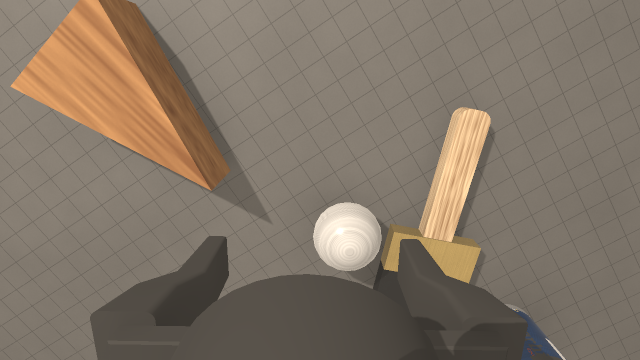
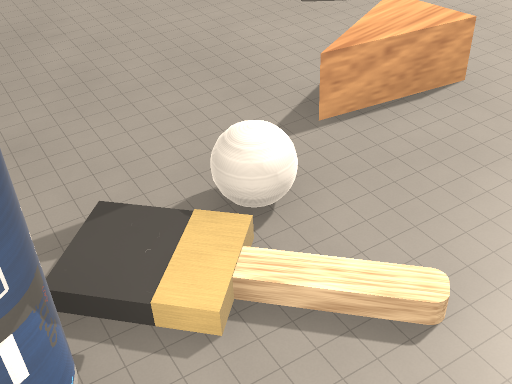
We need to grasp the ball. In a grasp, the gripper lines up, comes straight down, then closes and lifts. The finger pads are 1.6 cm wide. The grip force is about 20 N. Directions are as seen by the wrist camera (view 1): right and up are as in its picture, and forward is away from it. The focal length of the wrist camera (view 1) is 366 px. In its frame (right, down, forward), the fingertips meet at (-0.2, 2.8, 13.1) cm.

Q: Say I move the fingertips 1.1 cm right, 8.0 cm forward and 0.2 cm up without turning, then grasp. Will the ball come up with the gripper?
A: Yes.

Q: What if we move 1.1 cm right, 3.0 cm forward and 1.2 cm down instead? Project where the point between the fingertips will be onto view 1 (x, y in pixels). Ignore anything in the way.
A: (339, 270)

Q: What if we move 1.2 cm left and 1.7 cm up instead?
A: (278, 210)

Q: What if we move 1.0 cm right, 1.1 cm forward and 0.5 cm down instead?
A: (338, 266)

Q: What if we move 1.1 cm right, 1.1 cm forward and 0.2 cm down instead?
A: (342, 257)

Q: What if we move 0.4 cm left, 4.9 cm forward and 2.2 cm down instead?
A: (306, 281)

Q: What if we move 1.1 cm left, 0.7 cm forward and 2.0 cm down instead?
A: (285, 307)

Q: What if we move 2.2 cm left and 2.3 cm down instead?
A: (251, 322)

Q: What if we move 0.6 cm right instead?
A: (330, 258)
